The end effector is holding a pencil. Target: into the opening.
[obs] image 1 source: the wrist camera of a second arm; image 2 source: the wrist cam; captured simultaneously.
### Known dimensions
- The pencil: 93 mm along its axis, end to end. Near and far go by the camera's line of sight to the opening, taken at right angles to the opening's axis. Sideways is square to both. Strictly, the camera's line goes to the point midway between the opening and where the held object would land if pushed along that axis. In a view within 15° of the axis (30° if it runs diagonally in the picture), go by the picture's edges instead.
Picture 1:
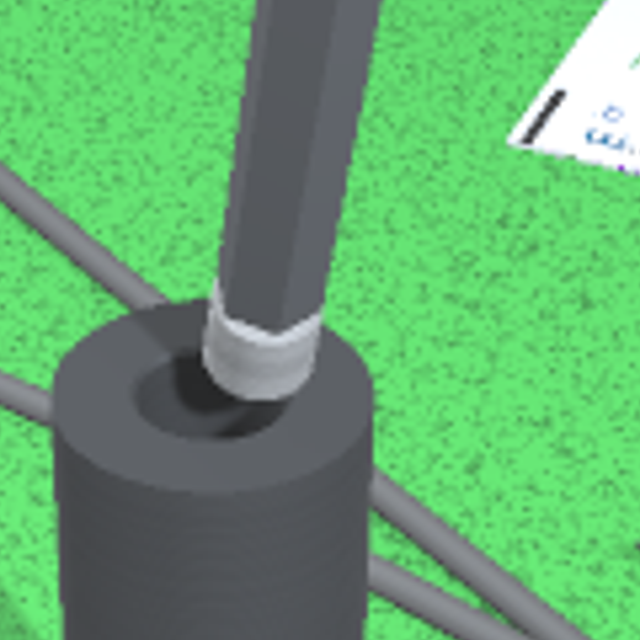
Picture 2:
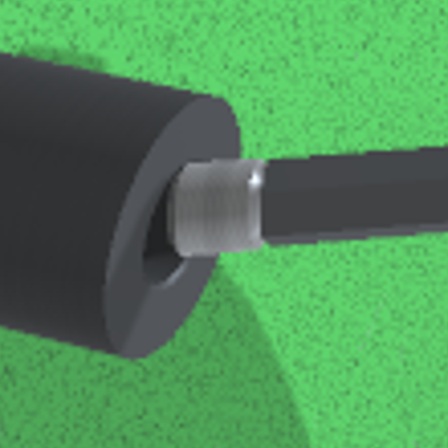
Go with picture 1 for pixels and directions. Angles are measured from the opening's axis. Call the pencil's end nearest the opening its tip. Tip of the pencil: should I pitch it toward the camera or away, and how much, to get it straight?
Toward, 17°

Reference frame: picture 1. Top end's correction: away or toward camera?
away

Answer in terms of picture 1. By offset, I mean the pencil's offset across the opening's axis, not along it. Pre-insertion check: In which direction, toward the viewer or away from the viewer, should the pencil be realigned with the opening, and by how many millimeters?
Toward the viewer, 2.1 mm

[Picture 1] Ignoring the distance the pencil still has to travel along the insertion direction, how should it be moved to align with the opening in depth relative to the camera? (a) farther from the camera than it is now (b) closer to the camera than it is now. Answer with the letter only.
b

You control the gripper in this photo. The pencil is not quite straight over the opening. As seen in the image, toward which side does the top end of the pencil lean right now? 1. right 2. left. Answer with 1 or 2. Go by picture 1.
1

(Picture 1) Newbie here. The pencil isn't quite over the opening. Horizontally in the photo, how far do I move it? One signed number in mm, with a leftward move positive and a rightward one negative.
+3.5 mm

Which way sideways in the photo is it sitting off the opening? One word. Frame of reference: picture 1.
right
